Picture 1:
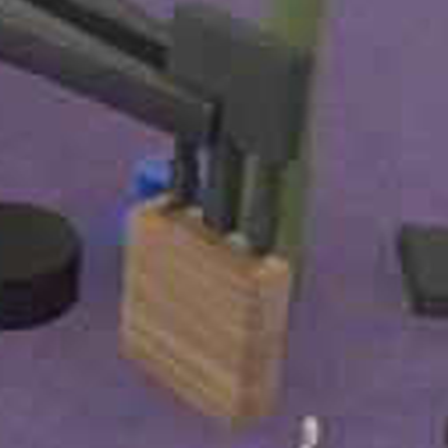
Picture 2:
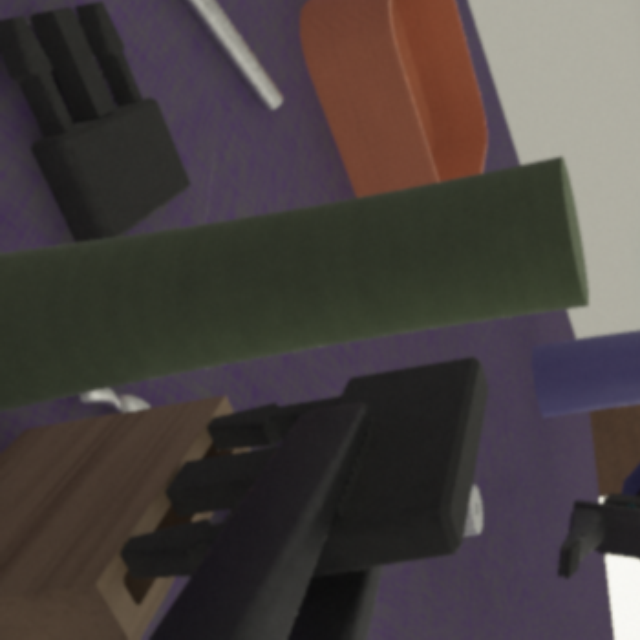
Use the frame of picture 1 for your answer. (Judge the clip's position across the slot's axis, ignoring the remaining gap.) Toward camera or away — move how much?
3 mm toward the camera.

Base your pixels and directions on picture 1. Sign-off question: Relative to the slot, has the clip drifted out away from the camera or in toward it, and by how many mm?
Out away from the camera, 3 mm

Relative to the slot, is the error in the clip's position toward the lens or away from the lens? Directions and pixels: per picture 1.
Away from the lens

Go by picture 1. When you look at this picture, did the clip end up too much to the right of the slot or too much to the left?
right

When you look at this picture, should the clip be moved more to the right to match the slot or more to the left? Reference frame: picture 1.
left
